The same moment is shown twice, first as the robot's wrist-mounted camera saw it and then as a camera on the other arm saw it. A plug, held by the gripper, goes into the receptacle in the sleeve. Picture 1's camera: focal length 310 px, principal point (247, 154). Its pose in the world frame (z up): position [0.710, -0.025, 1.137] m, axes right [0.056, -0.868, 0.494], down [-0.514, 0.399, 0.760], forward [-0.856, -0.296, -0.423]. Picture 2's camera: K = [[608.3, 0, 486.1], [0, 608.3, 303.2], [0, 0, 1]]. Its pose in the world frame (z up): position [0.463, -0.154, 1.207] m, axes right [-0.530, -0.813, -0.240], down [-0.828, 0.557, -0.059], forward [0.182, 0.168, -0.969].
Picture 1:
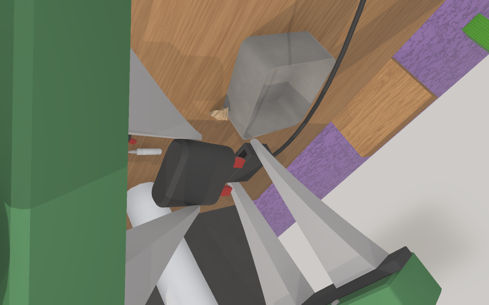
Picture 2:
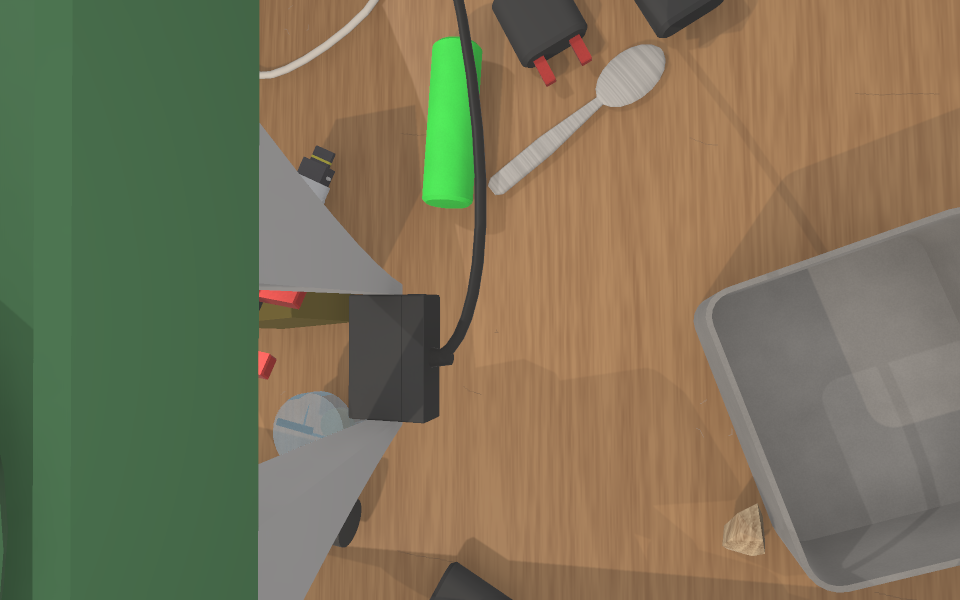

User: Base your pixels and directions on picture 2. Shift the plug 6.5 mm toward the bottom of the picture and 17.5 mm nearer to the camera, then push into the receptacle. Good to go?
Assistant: Not yet. That move goes the wrong way. Swing the plug's tail end 9.5 deg toward the bottom of the picture, pivoting on its leading end. Roll it 26.5 deg clockwise, as seen from its tail end. Shift the plug 6.5 mm toward the bottom of the picture and 17.5 mm further from the camera. Then guide it straight in.

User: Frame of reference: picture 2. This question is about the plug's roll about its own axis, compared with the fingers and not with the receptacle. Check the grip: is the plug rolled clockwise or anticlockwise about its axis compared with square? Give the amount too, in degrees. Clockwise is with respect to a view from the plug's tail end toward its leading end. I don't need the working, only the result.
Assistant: 24.8 deg clockwise

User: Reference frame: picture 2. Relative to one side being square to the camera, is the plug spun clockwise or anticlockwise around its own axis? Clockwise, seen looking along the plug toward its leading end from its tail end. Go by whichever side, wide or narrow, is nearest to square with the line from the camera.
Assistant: Anticlockwise

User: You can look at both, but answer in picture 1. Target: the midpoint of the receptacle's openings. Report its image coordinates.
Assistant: (234, 163)

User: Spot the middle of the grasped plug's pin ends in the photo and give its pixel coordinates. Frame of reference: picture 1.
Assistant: (235, 176)

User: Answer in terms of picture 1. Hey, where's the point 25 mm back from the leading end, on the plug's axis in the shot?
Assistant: (210, 175)

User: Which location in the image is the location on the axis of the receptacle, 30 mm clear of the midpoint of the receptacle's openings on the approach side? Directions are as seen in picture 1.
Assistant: (202, 163)

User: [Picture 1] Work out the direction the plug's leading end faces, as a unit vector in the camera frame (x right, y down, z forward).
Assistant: [0.61, 0.10, 0.79]

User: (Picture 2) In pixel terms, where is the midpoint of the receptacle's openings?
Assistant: (358, 355)

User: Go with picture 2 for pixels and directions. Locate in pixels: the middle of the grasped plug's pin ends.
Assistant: (286, 331)

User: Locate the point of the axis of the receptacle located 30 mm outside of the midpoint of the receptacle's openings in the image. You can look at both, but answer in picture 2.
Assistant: (274, 352)

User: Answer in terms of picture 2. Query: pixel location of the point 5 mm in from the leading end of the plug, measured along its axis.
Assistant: (271, 328)

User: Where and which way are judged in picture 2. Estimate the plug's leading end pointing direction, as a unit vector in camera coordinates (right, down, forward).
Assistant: [0.94, 0.17, -0.28]

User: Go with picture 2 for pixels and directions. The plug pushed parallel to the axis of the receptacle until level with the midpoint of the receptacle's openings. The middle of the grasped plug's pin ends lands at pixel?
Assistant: (327, 331)

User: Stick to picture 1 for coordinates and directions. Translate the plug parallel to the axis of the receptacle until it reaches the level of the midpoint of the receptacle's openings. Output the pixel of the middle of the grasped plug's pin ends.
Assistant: (249, 176)
